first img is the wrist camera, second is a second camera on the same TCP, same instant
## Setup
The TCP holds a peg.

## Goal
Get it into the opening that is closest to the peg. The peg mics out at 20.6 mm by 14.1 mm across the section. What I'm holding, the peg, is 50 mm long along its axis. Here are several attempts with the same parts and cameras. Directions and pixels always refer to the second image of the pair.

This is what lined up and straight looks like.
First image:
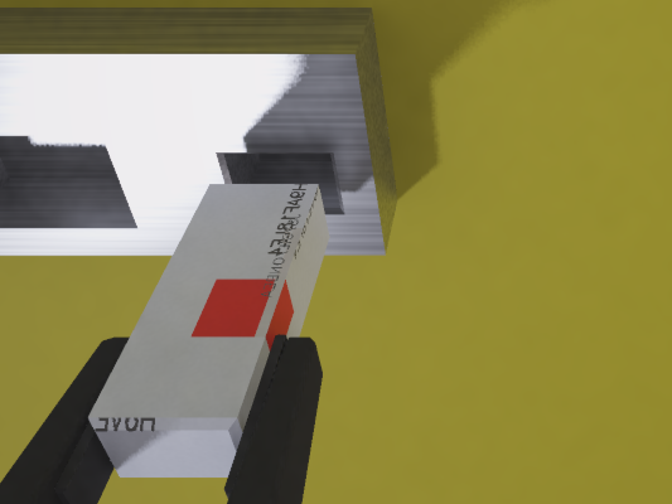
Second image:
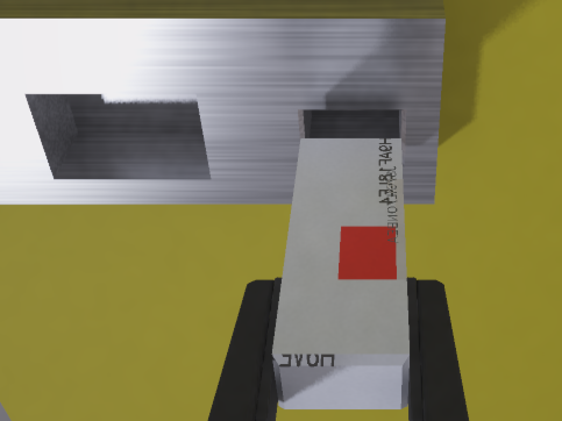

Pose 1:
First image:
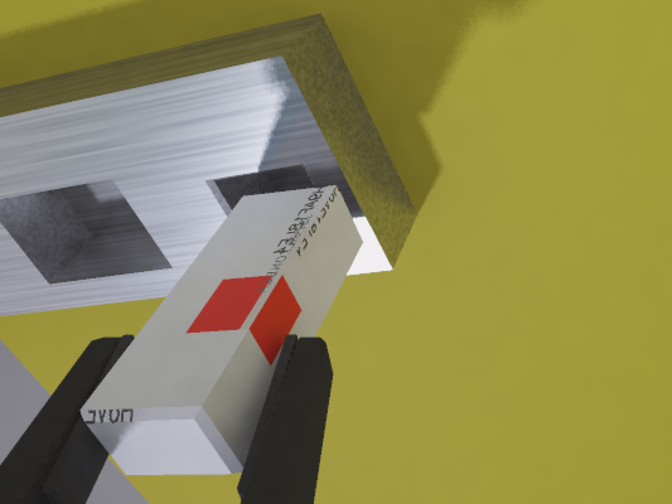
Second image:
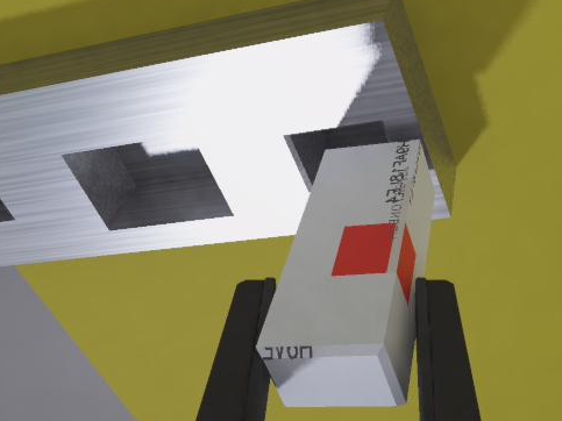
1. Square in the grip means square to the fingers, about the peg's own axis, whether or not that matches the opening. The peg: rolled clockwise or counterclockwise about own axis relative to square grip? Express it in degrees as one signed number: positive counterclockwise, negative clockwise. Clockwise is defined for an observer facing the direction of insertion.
15

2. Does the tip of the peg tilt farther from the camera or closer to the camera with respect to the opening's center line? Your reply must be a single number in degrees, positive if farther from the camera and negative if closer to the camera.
0

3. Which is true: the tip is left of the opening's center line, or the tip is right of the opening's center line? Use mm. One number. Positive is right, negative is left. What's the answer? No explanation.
8.3

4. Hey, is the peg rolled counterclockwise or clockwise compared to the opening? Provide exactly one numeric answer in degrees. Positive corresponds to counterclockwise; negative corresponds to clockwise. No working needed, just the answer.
-3

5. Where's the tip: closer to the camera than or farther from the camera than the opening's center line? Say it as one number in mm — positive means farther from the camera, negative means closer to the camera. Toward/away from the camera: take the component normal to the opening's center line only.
-2.9

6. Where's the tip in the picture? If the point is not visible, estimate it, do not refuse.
(381, 167)

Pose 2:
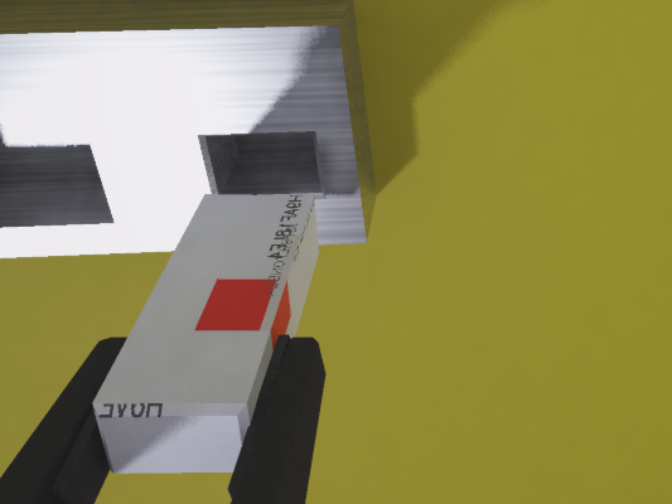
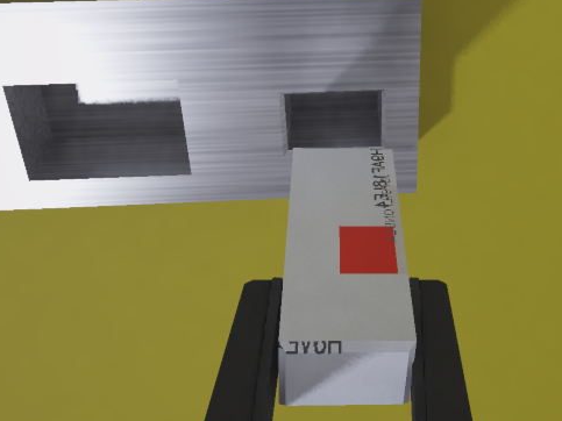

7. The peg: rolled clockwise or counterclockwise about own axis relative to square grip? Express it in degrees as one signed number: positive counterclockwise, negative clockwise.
-4

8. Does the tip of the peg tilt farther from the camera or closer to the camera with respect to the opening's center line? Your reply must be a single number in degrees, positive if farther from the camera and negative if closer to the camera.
0

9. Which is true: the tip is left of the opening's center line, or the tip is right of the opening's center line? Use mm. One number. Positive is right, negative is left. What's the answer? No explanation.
1.5

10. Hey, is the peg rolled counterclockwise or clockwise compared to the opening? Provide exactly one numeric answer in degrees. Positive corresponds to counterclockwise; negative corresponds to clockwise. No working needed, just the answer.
-4

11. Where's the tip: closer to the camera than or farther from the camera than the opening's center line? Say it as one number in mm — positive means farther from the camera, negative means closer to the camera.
6.5

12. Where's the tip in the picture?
(341, 172)
